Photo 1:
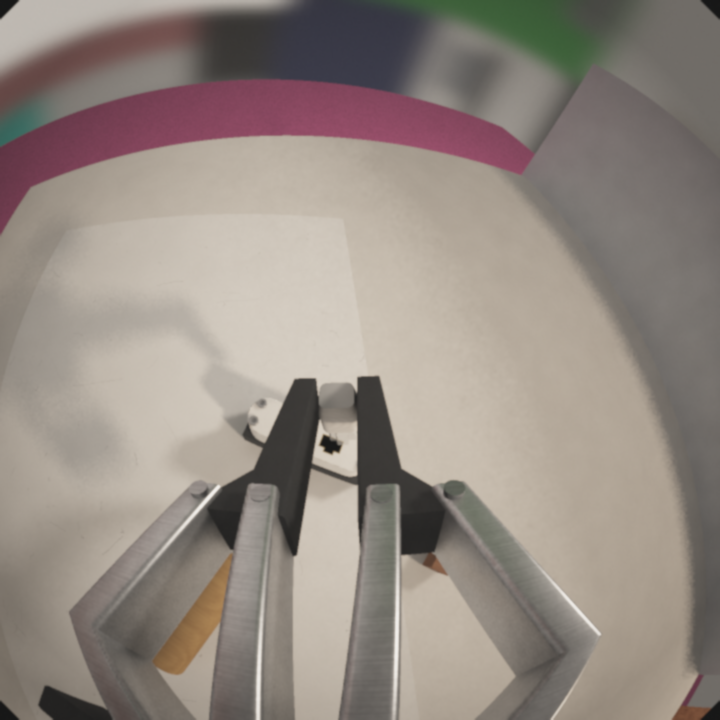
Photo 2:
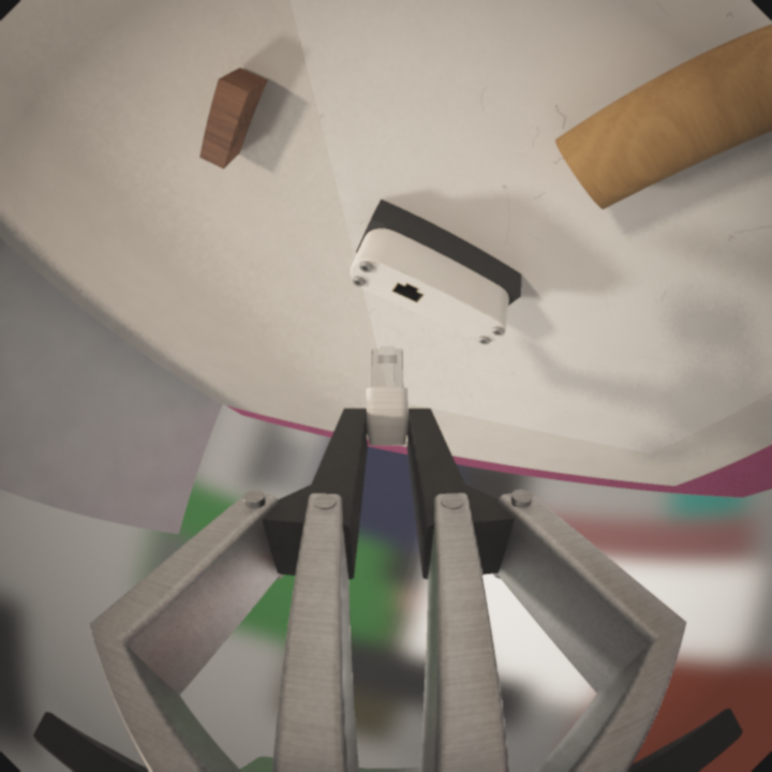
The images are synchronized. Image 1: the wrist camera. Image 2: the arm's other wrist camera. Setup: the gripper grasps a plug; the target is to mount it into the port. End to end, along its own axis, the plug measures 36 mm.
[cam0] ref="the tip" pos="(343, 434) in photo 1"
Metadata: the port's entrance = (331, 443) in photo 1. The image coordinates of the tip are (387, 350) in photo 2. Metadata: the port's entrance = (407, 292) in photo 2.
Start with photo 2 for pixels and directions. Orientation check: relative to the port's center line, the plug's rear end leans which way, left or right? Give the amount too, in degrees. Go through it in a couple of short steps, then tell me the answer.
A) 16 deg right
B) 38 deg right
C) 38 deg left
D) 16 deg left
Tip at (387, 350)
30 mm back along its center line: (387, 429)
If it were straight, that would be at (364, 424)
The difference has a component of 23.5 px right
At about 2.81 px/mm, that's 23.5 / 2.81 = 8.4 mm
Its rear end leans asin(8.4 / 30) = 16° that way, so its tip points left
Answer: A
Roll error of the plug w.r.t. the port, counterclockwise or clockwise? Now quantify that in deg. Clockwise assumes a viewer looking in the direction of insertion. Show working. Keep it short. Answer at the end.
Across its tip, its midline runs from (372, 350) to (402, 350)
Matched to the port, that would run from (372, 349) to (401, 352)
So it's rolled about 19° counterclockwise
Answer: Counterclockwise, 19 deg
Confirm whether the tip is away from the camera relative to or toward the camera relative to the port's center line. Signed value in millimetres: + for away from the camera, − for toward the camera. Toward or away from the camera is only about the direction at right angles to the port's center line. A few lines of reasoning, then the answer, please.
Photo 2: tip at (387, 350), port at (407, 292)
Photo 1: tip at (343, 434), port at (331, 443)
Let g be the gap along the axis, d the offset away from photo 2's camera, and s the offset to the right in photo 2
s ≈ -1.0 mm
In photo 2 it looks 23.3 mm out along the axis: 0.79 g + 0.61 d = 23.3
In photo 1 it looks 7.1 mm out along the axis: 0.25 g + 0.84 d - 0.49 s = 7.1
Solving: g = 30.4 mm, d = -1.2 mm
Answer: -1.2
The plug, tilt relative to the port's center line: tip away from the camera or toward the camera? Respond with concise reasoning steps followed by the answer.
If it were straight, the plug would be seen about 63° from end-on
It's seen about 72° from end-on
Its rear end leans 72 - 63 = 9° away from the camera, so its tip points toward the camera
Answer: Toward
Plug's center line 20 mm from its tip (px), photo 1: (339, 414)
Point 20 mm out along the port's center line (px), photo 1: (337, 435)
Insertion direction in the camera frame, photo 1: [-0.24, 0.45, 0.86]
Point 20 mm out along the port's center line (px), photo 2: (396, 330)
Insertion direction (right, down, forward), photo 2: [0.26, -0.90, 0.36]
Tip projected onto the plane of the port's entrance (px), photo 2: (406, 290)
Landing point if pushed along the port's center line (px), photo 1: (332, 446)
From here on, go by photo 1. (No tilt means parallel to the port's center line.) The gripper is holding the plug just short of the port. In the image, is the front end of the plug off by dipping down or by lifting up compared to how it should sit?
down
